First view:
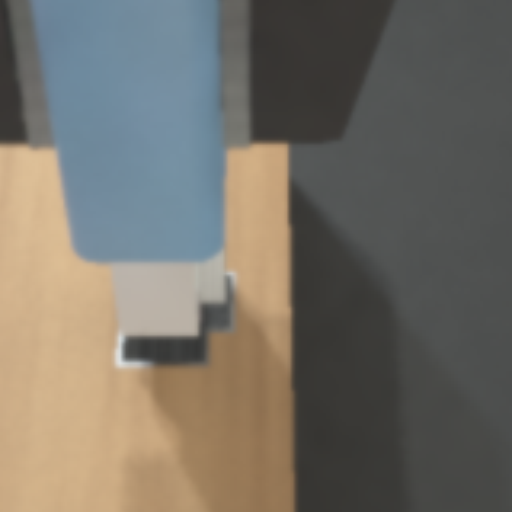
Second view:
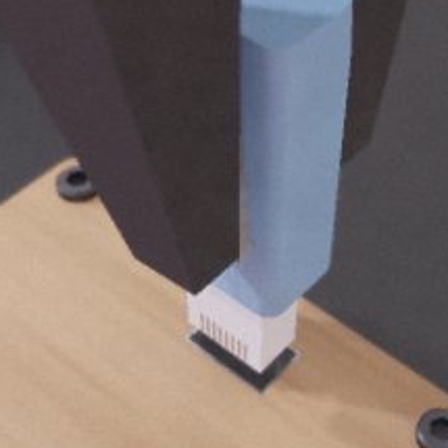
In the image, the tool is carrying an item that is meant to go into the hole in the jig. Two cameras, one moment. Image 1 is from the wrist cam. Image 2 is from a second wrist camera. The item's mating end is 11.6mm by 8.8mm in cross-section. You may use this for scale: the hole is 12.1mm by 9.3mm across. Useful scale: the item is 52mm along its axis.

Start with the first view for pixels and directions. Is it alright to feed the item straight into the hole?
Yes. It's lined up and straight, so guide it straight in.
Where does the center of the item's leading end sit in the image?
[162, 278]
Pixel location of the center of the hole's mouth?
[165, 302]
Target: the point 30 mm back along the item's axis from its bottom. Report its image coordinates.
[140, 41]
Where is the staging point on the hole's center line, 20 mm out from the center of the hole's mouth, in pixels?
[153, 159]
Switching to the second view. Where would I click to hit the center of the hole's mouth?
[242, 346]
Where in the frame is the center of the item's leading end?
[241, 330]
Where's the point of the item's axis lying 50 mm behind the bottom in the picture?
[244, 5]
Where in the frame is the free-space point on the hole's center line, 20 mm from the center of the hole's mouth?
[243, 244]
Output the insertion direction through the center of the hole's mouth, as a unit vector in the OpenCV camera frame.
[-0.07, 0.71, 0.70]
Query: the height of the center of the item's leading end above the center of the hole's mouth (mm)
3 mm
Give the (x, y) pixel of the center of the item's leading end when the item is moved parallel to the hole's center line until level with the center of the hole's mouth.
[241, 346]
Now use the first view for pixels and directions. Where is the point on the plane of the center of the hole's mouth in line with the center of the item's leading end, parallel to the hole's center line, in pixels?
[164, 301]
